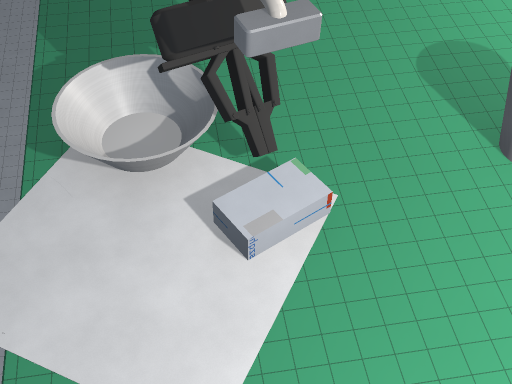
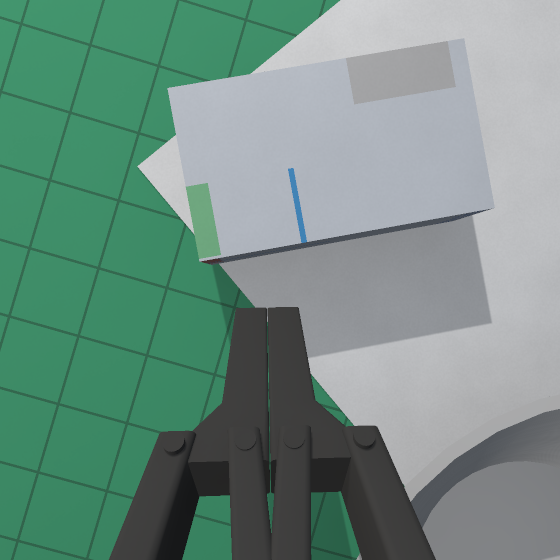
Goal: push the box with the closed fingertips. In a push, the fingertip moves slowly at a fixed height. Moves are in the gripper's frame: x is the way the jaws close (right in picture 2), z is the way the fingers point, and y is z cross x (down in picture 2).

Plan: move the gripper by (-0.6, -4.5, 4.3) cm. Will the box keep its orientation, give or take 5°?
No.

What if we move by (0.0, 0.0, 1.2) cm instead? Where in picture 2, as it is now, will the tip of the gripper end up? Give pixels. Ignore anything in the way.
(267, 300)
